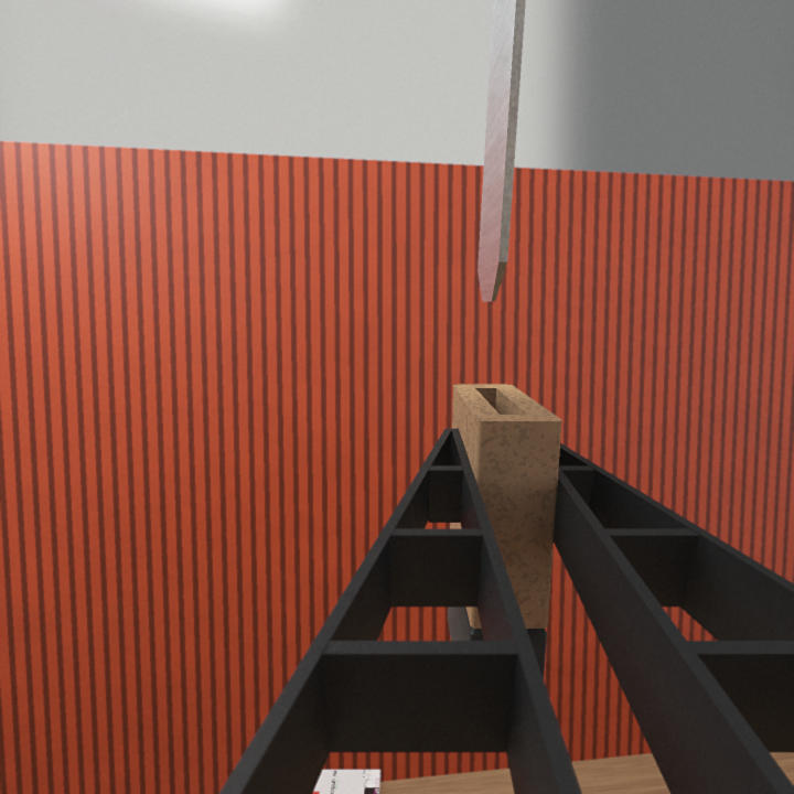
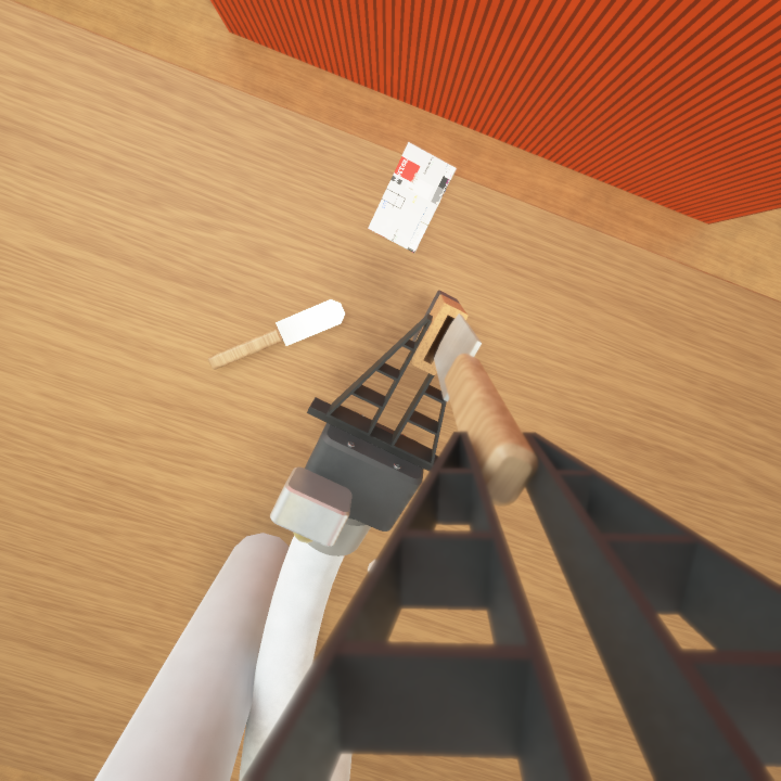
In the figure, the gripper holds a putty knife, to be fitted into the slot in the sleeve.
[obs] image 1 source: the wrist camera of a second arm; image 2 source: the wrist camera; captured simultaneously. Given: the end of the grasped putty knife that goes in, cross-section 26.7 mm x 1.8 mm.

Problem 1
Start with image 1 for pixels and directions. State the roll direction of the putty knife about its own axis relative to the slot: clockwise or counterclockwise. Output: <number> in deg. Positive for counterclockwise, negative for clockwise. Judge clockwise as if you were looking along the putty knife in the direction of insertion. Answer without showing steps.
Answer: -0.3

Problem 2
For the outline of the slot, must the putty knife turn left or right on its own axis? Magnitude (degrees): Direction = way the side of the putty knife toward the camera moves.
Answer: Right, 0.3 degrees

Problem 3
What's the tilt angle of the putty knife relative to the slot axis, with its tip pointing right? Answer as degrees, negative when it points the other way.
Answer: -1.5

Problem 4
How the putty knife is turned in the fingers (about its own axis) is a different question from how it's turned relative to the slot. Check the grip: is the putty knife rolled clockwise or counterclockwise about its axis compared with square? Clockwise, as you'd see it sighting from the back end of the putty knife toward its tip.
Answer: Clockwise

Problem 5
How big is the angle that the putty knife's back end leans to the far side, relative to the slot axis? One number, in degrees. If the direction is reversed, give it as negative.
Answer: 0.4

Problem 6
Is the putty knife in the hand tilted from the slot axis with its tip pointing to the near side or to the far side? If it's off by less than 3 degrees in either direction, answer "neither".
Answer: neither

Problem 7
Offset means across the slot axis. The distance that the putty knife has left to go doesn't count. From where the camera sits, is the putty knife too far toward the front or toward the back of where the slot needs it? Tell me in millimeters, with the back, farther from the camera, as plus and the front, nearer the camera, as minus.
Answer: +8 mm

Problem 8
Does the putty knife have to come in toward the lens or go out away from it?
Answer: in

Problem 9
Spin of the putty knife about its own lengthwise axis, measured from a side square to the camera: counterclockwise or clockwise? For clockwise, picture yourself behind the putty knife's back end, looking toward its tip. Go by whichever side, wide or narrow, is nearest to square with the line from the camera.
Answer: Counterclockwise
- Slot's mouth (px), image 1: (497,399)
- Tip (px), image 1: (488,301)
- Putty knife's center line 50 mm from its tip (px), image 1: (503,67)
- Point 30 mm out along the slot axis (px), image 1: (503,264)
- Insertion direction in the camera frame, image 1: [0.00, 0.98, 0.19]
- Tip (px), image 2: (446,334)
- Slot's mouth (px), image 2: (439,340)
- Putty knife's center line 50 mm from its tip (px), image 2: (456,357)
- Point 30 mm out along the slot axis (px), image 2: (442,352)
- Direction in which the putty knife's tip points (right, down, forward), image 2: [0.03, -0.32, 0.95]
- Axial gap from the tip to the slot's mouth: 22 mm
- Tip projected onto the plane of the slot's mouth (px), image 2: (444,326)
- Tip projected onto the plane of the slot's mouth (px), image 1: (485,392)
